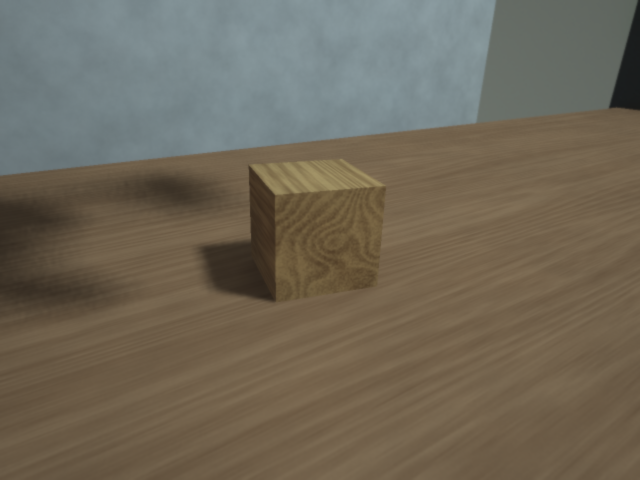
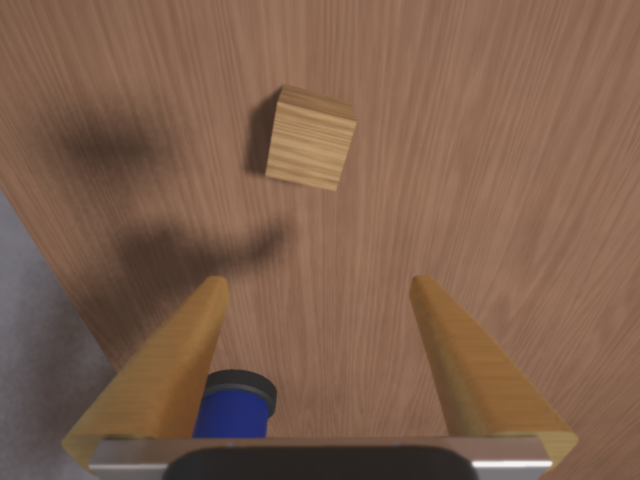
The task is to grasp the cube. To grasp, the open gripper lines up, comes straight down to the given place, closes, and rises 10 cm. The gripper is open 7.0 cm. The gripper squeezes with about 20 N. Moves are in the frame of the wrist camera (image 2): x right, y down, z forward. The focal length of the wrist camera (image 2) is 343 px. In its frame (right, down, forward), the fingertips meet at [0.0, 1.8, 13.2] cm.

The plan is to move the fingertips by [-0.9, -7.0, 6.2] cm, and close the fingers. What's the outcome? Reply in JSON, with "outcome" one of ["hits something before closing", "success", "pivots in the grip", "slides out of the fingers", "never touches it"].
{"outcome": "success"}

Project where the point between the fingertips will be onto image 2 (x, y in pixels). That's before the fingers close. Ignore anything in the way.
[304, 148]

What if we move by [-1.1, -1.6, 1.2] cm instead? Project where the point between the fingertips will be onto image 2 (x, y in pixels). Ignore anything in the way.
[292, 244]

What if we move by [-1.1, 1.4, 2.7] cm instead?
[296, 308]

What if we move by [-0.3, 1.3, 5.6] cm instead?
[313, 295]
